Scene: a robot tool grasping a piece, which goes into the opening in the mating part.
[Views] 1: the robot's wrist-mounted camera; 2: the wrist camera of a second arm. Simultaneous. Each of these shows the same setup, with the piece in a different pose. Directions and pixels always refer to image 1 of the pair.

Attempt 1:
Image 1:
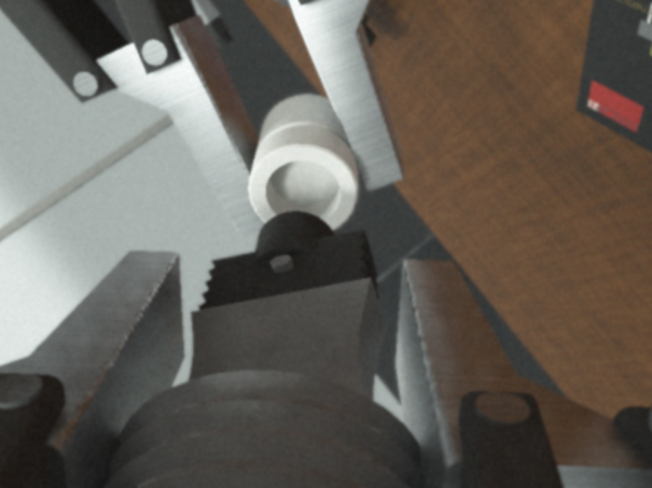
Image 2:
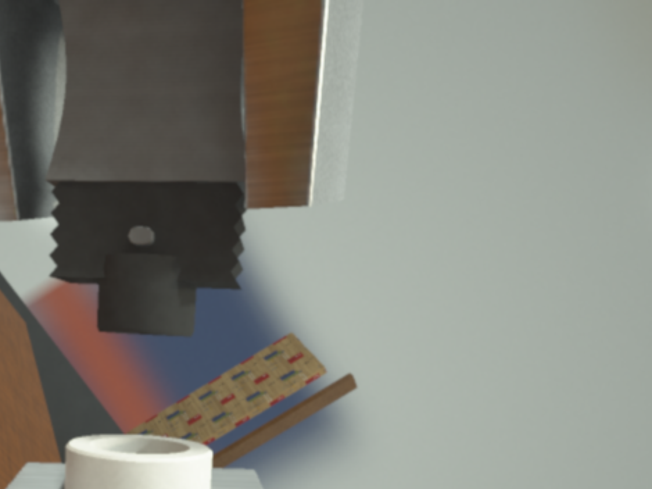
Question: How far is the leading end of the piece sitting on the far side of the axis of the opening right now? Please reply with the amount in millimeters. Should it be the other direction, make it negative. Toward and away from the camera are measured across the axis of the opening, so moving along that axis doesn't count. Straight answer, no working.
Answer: 0.0

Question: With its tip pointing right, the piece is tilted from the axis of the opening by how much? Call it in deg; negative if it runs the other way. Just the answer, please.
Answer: 0.0
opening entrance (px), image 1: (302,193)

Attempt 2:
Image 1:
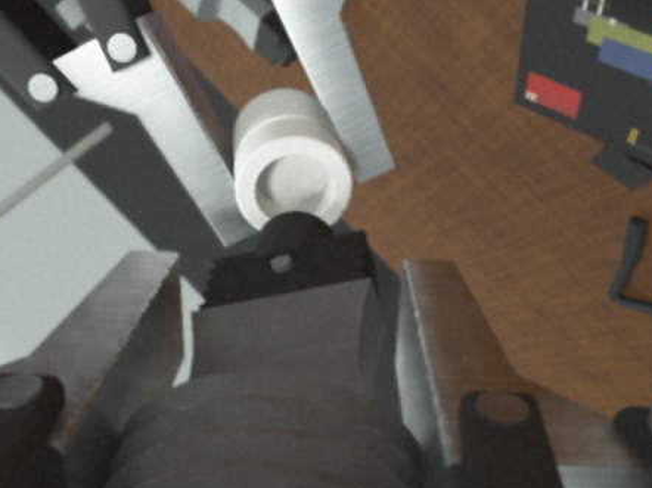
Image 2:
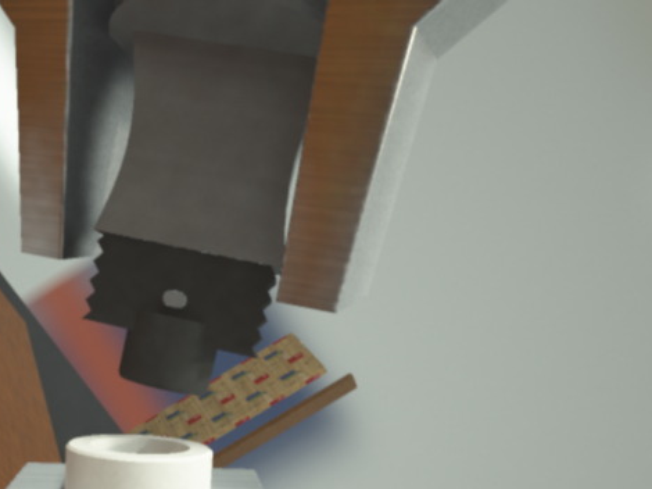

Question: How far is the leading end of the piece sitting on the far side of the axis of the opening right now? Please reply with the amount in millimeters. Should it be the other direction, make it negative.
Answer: 5.2

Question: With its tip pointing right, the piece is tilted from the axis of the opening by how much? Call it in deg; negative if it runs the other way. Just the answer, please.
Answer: 9.7
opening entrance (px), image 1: (294,190)

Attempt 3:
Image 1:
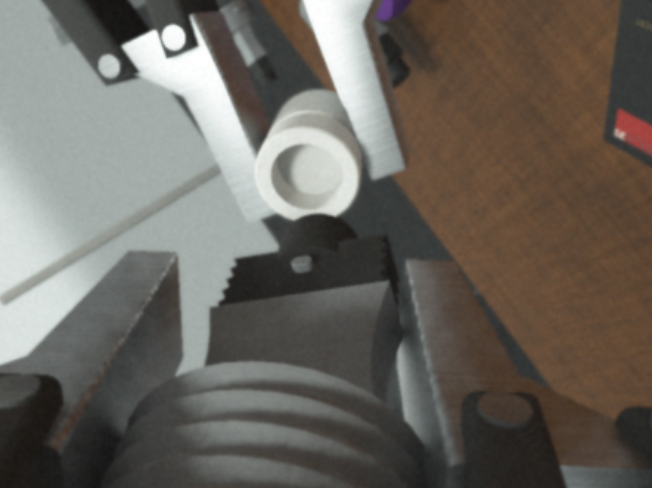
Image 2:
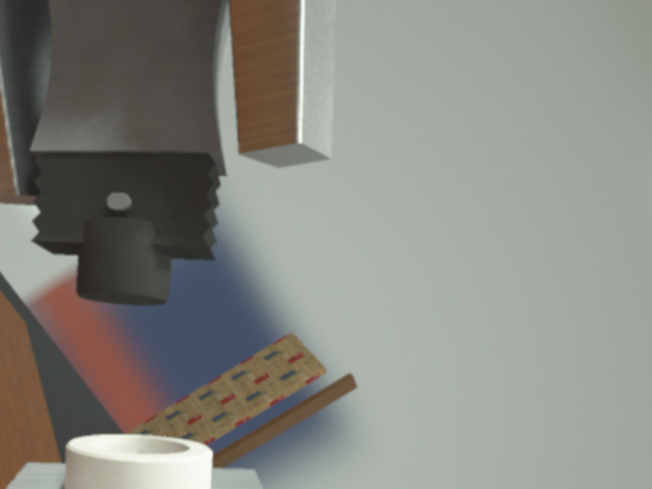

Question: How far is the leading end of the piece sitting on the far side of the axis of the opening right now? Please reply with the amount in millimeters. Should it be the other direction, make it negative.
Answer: 1.2

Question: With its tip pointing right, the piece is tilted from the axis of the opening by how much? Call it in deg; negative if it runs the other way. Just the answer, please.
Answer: -1.3
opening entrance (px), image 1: (306,177)

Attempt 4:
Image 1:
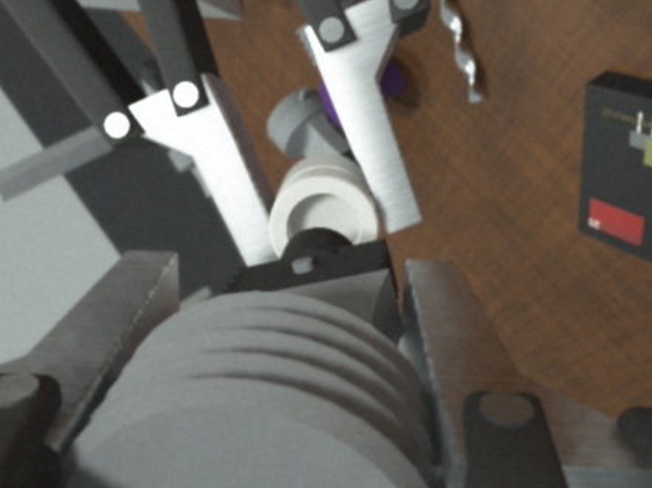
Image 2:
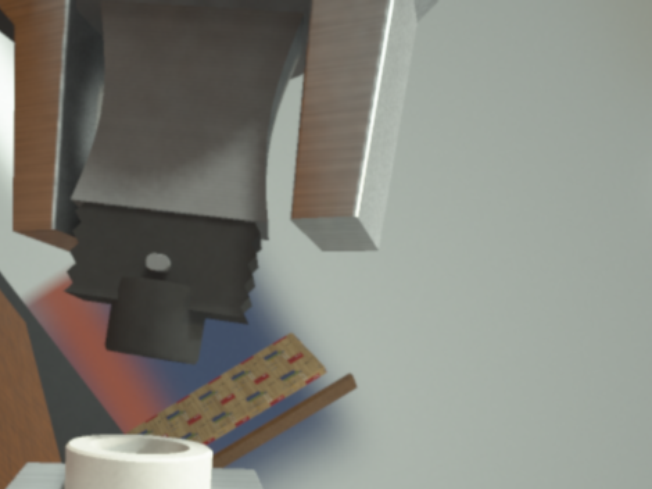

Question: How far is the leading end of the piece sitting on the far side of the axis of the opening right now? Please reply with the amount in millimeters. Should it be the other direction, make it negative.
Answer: 2.0

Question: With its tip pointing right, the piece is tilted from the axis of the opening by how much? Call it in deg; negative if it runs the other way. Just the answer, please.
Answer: 4.2
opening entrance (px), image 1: (323,229)

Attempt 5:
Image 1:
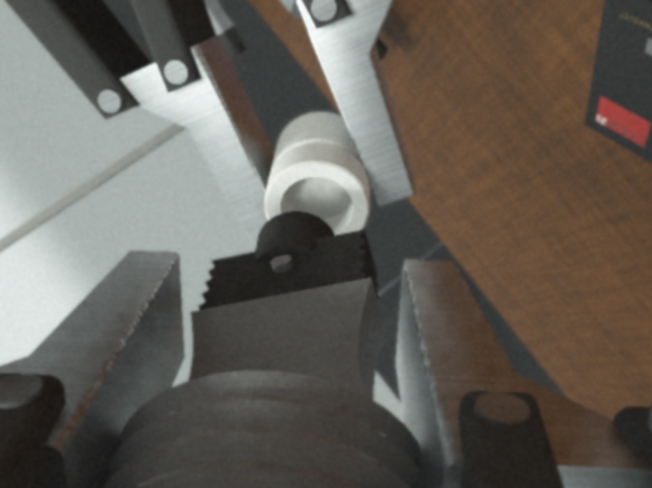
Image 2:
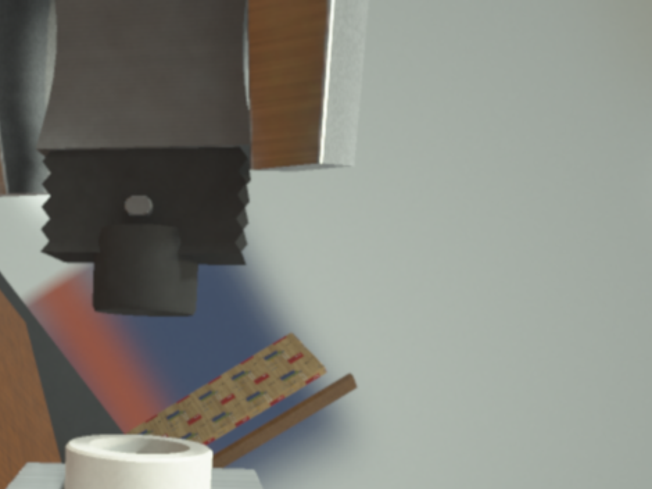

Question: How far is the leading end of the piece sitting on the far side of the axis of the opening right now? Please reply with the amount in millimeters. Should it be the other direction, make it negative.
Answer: -4.5

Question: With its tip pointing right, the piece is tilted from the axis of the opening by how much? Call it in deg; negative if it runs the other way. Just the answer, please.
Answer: -1.0
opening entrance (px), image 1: (316,208)
